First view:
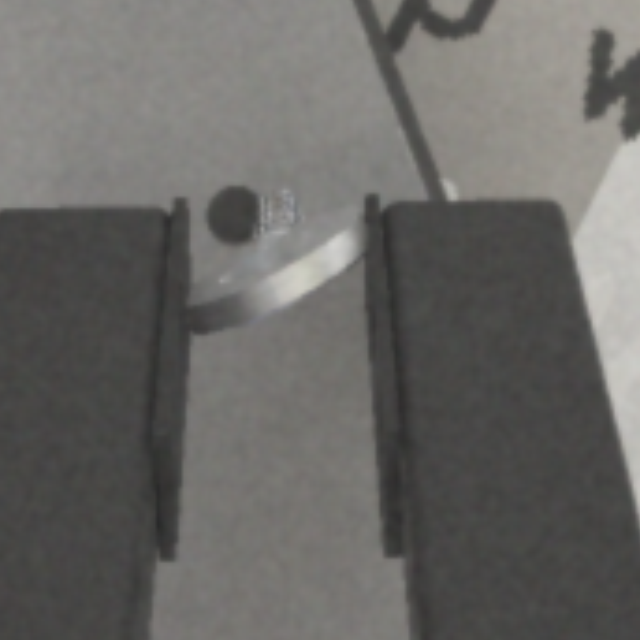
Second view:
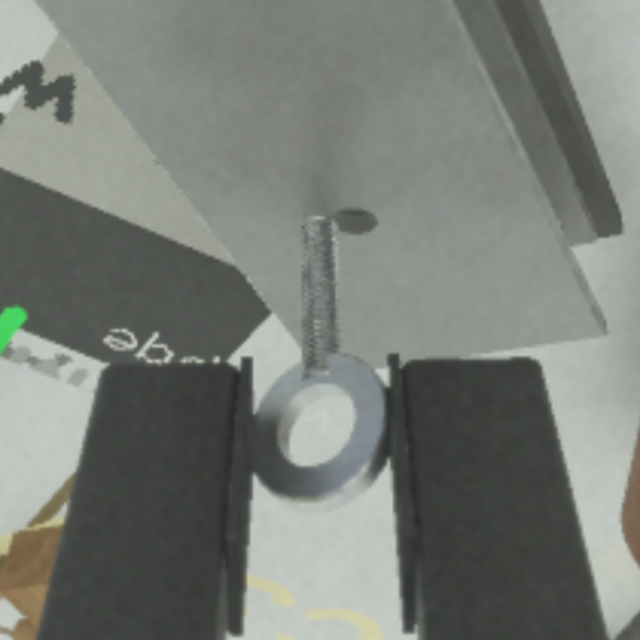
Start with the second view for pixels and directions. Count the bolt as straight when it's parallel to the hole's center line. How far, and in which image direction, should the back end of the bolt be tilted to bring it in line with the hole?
3° to the left
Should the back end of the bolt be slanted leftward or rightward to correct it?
It should be slanted leftward.
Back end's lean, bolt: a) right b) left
a
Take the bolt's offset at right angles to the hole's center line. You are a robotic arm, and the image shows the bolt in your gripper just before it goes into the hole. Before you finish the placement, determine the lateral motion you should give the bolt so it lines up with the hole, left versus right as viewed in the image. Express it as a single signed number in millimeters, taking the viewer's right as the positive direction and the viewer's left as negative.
+4 mm
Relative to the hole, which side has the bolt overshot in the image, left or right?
Left
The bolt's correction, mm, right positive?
4 mm
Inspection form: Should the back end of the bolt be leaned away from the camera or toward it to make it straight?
The back end should be leaned 3° away from the camera.
